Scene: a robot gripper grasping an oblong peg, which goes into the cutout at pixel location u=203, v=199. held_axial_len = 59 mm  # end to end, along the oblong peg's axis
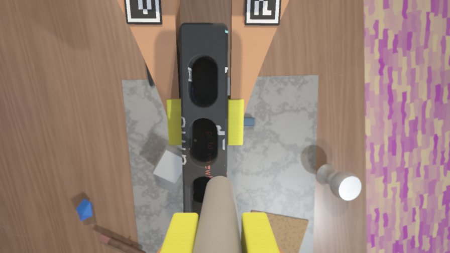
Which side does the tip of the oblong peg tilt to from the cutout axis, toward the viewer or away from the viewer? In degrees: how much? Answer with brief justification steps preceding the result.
If it were straight, the oblong peg would be seen about 26° from end-on
It's seen about 24° from end-on
Its back end leans 26 - 24 = 2° toward the viewer, so its tip points away from the viewer
Final answer: away, 2°
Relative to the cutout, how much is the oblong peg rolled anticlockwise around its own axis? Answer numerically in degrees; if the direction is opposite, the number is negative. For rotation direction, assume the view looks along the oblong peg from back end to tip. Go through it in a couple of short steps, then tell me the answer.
Across its tip, its midline runs from (208, 202) to (235, 198)
Matched to the cutout, that would run from (208, 200) to (235, 200)
So it's rolled about 10° anticlockwise
Final answer: 10
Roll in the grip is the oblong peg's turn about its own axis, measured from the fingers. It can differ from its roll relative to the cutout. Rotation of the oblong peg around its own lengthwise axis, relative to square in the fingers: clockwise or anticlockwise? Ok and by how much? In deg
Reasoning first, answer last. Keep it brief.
Across its tip, its midline runs from (208, 202) to (235, 198)
Square in the fingers, that would run from (208, 200) to (235, 200)
So it's rolled about 10° anticlockwise
Final answer: anticlockwise, 10°
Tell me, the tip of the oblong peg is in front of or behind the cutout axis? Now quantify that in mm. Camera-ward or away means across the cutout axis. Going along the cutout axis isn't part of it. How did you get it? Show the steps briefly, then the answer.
Tip at (222, 200), cutout at (203, 199)
Gap along the axis ≈ 12.9 mm
Pushed straight in, it lands at (222, 189)
Its miss has a component of 11.9 px toward the viewer
Scale that way ≈ 1.77 px/mm
Offset = 11.9 / 1.77 = 6.7 mm
Final answer: in front, 6.7 mm
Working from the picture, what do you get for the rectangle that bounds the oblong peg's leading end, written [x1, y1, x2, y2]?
[206, 176, 237, 224]
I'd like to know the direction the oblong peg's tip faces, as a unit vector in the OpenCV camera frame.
[0.00, -0.12, 0.99]
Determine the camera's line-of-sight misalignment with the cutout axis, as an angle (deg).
26°
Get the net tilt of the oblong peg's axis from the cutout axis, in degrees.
2°
